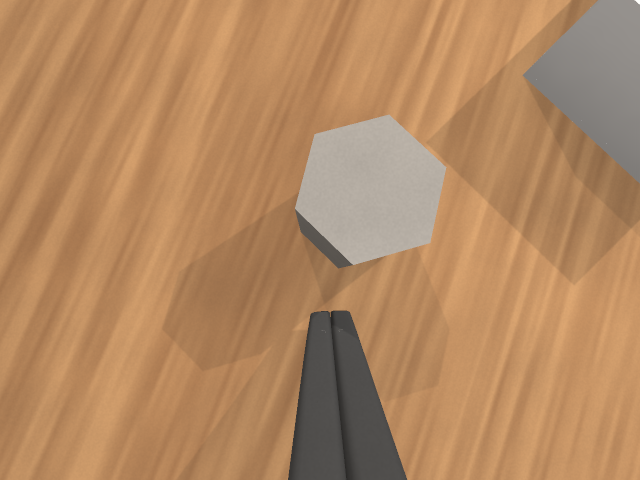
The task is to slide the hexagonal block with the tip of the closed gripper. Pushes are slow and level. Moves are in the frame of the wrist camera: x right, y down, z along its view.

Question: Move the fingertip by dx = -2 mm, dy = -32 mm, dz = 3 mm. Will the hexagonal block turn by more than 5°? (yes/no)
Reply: yes

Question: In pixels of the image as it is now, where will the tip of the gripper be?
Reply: [323, 226]

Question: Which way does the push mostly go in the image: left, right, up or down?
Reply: up

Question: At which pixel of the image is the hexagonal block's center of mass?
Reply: [358, 206]

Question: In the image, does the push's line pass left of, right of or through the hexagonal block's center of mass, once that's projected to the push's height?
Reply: Left of it
